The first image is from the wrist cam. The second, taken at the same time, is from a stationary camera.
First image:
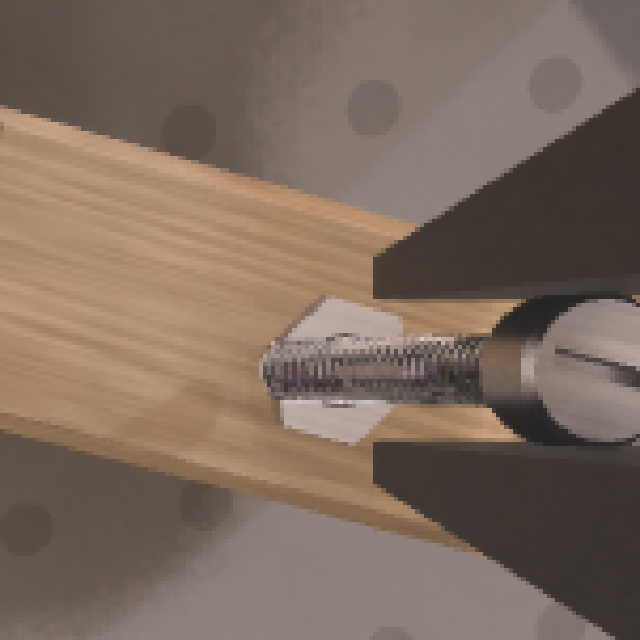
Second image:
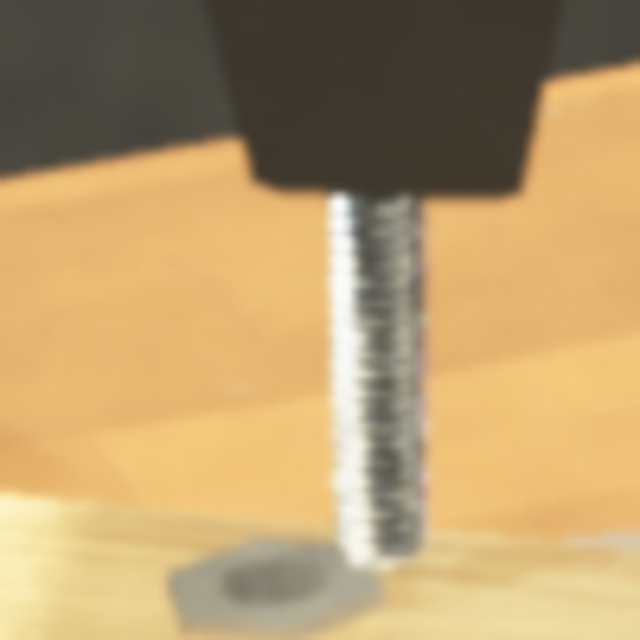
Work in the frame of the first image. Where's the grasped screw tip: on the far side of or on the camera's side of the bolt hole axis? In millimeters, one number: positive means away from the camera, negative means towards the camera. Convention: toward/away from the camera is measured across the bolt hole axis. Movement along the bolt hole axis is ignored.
-7.1

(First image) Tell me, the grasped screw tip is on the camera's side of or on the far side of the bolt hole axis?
camera's side

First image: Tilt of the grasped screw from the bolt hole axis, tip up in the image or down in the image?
down

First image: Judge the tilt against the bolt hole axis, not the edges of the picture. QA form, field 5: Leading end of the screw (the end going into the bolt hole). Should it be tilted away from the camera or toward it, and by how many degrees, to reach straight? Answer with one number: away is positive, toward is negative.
-7°

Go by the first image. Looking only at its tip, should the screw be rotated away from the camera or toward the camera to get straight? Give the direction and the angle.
Toward the camera, 7°
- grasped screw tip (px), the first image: [286, 370]
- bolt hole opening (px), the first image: [342, 371]
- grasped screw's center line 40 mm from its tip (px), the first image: [569, 370]
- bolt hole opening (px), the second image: [273, 581]
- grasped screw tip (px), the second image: [381, 546]
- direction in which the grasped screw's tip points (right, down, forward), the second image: [0.04, 0.86, 0.51]
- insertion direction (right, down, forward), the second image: [0.10, 0.93, 0.35]
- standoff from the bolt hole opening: 2.5 mm
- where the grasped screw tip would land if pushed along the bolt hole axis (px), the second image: [384, 582]
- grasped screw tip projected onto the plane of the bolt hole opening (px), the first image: [271, 366]
